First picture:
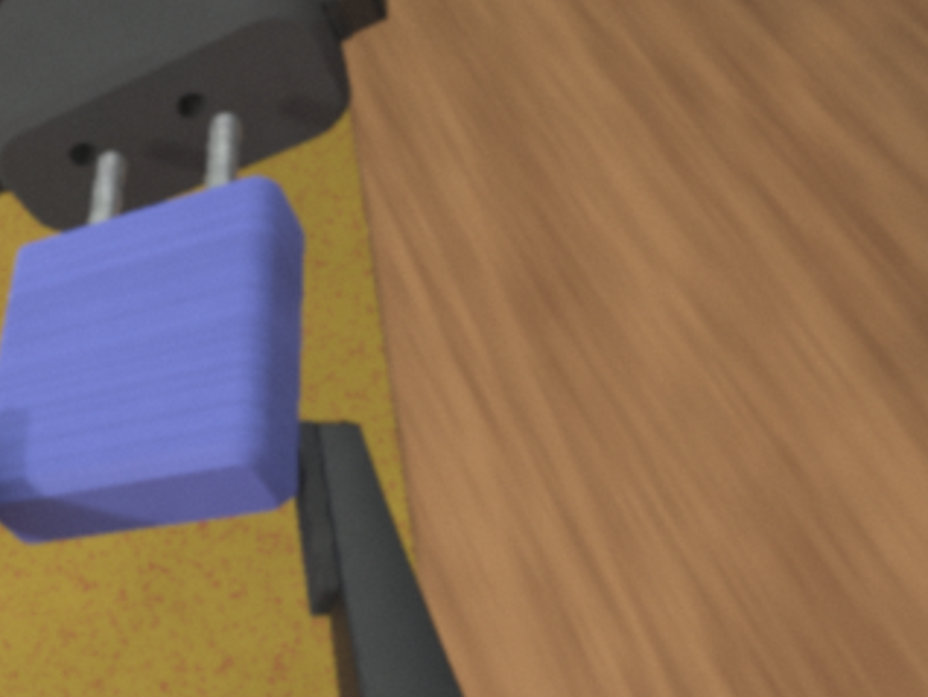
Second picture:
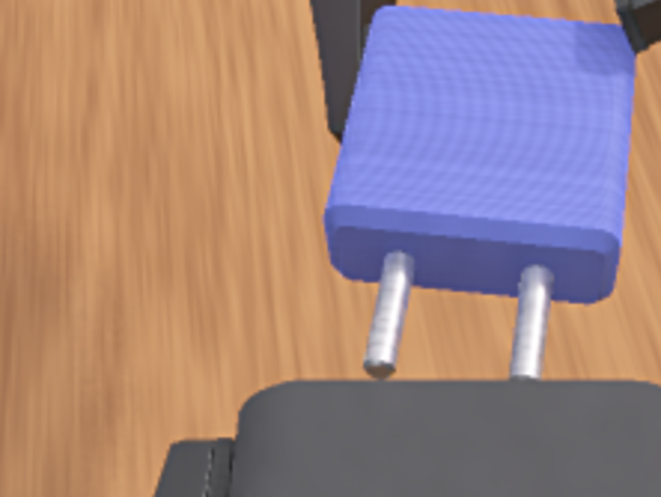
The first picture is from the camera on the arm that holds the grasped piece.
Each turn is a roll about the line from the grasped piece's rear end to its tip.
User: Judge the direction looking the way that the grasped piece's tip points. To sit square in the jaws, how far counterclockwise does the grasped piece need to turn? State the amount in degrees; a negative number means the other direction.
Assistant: -26.7
